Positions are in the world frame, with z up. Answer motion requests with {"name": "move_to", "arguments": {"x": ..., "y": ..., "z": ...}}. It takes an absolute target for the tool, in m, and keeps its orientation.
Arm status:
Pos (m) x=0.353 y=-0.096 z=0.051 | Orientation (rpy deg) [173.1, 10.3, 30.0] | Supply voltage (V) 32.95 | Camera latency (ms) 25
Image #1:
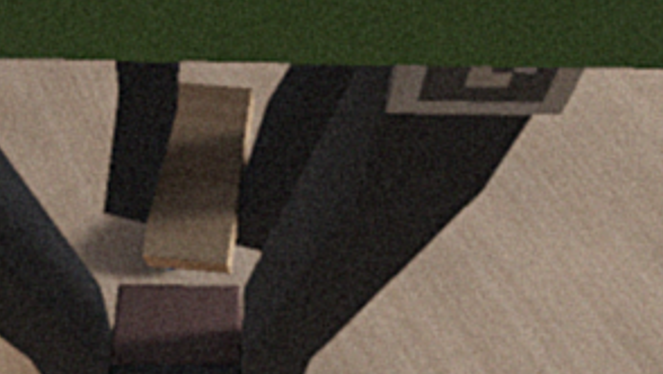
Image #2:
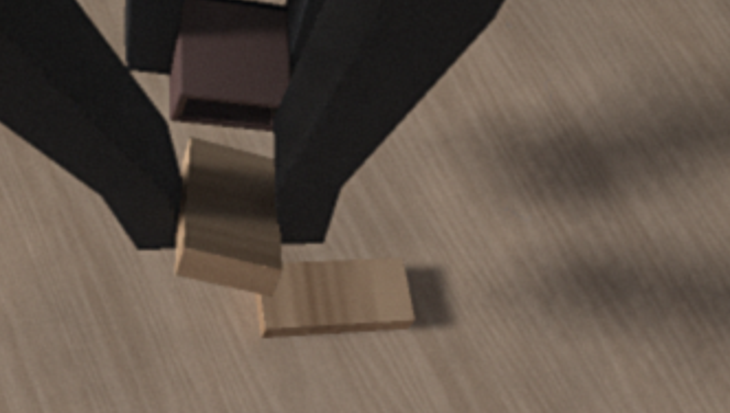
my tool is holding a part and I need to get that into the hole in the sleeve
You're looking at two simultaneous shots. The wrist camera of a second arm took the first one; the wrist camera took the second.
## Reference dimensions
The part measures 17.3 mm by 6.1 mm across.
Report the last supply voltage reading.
32.95 V

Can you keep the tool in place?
{"name": "move_to", "arguments": {"x": 0.353, "y": -0.096, "z": 0.051}}
